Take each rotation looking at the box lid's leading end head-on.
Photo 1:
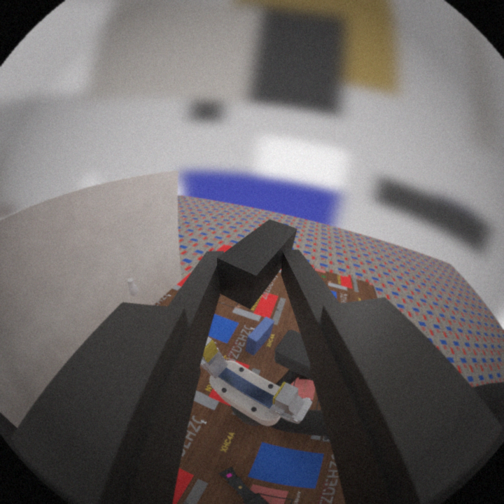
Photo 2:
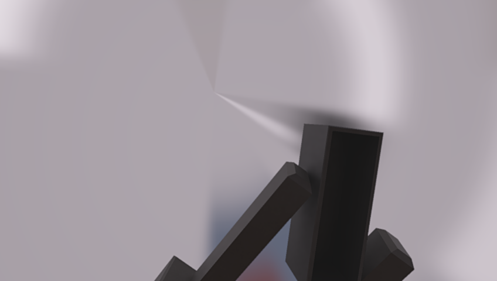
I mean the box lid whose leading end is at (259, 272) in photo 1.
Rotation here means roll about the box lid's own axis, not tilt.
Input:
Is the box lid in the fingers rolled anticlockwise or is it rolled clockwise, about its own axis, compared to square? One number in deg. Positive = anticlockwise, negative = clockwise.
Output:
+30
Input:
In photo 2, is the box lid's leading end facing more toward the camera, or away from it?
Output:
Toward
